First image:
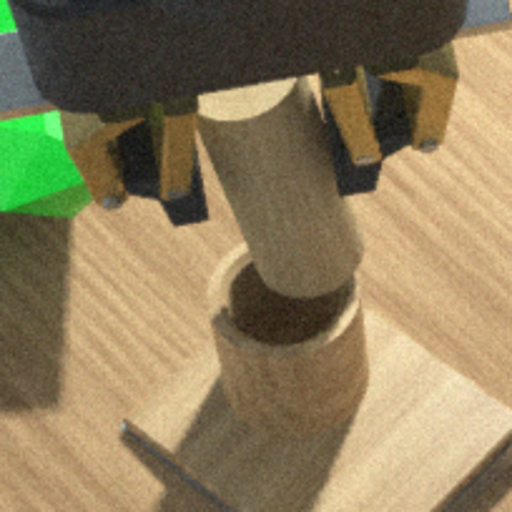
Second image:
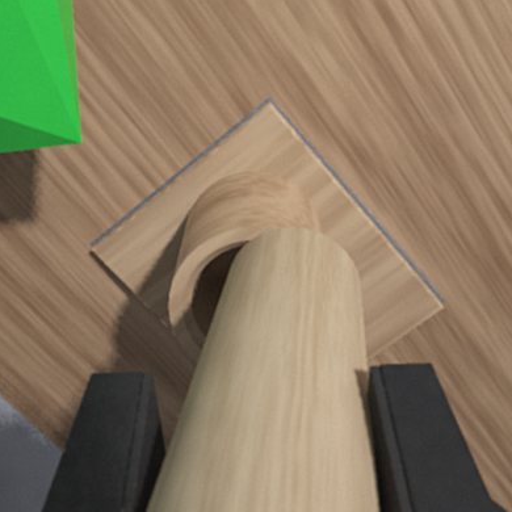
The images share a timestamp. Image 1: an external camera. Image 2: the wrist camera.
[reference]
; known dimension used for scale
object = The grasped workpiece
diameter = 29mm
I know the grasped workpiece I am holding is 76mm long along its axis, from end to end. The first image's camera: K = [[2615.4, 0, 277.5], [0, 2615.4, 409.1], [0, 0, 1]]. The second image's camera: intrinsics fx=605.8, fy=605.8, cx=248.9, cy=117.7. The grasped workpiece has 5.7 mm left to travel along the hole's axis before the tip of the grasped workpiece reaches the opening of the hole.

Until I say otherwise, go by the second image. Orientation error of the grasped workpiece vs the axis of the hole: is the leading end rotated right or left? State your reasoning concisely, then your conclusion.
Leading end at (293, 288)
50 mm back along its center line: (270, 473)
If it were straight, that would be at (320, 473)
The difference has a component of 50.2 px left
At about 7.22 px/mm, that's 50.2 / 7.22 = 7.0 mm
Its tail end leans asin(7.0 / 50) = 8° that way, so its leading end points right
Answer: right
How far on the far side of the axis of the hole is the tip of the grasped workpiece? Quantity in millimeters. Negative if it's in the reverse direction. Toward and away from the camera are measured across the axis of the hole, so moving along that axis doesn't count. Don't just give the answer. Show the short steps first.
The second image: leading end at (293, 288), hole at (254, 307)
The first image: leading end at (310, 250), hole at (283, 293)
Let g be the gap along the axis, d the offset away from the second image's camera, and s the offset to the right in the second image
s ≈ 9.1 mm
In the second image it looks -3.7 mm out along the axis: 0.52 g + 0.86 d - 0.05 s = -3.7
In the first image it looks 9.8 mm out along the axis: 0.58 g - 0.81 d + 0.06 s = 9.8
Solving: g = 5.8 mm, d = -7.3 mm
Answer: -7.3
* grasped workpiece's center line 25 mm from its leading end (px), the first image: (288, 194)
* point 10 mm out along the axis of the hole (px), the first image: (279, 270)
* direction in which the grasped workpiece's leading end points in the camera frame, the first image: [0.23, 0.50, 0.83]
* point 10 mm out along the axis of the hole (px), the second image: (255, 332)
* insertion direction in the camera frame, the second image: [0.00, -0.24, 0.97]
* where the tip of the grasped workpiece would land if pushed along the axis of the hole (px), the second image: (291, 275)
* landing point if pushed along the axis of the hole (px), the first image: (311, 263)
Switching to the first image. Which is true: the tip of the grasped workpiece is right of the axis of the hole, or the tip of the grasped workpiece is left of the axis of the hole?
right
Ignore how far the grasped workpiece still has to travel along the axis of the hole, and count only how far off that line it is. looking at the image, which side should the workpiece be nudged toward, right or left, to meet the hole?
left
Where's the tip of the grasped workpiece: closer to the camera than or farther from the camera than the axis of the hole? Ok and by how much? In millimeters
8.0 mm farther
